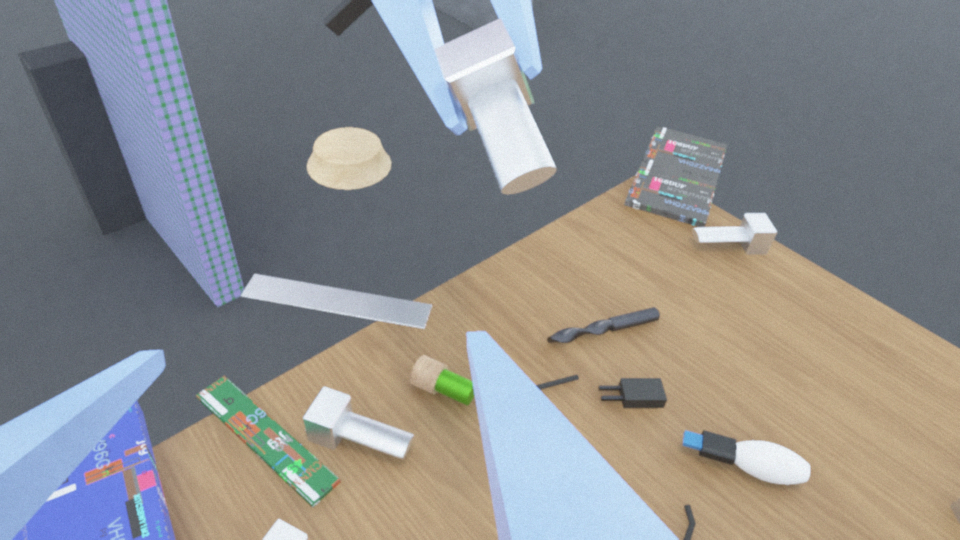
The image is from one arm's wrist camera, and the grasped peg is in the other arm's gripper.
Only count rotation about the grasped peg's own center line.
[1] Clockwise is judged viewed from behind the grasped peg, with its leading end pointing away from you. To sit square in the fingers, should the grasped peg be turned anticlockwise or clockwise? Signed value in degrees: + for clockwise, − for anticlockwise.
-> 18
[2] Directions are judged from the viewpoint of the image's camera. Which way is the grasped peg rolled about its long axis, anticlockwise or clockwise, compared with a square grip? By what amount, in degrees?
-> Clockwise, 18 deg
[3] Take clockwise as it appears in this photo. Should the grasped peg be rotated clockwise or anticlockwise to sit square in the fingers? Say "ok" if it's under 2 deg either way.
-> Anticlockwise
